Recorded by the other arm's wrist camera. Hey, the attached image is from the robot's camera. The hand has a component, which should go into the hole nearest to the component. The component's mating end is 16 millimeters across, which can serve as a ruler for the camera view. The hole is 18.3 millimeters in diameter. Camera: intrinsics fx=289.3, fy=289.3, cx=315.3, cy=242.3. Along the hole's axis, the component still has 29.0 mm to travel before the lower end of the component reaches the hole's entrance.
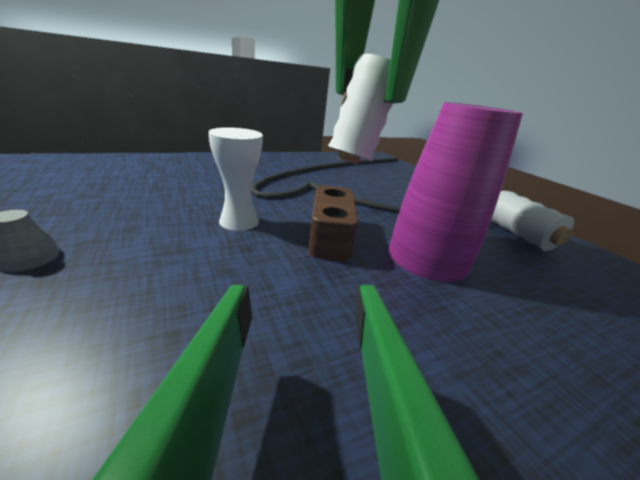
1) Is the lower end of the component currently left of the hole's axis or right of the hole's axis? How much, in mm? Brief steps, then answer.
Tip at (347, 161), hole at (335, 192)
Gap along the axis ≈ 29.0 mm
Pushed straight in, it lands at (341, 198)
Its miss has a component of 7.3 px right
Scale that way ≈ 1.25 px/mm
Offset = 7.3 / 1.25 = 5.8 mm
=> Right, 5.8 mm

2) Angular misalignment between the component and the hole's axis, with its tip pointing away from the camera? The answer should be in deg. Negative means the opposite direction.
-14

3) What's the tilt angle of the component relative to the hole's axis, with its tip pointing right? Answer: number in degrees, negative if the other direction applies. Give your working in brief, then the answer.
Tip at (347, 161)
50 mm back along its center line: (372, 89)
If it were straight, that would be at (359, 84)
The difference has a component of 14.3 px right
At about 1.5 px/mm, that's 14.3 / 1.5 = 9.5 mm
Its upper end leans asin(9.5 / 50) = 11° that way, so its tip points left
=> -11
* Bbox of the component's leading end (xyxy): [337, 158, 357, 164]
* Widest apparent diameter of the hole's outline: 22 px
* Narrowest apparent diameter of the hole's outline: 8 px
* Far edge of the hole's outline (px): (335, 189)
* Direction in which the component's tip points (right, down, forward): [-0.31, 0.90, 0.29]
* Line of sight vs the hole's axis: 70 deg
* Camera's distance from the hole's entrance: 24.1 cm
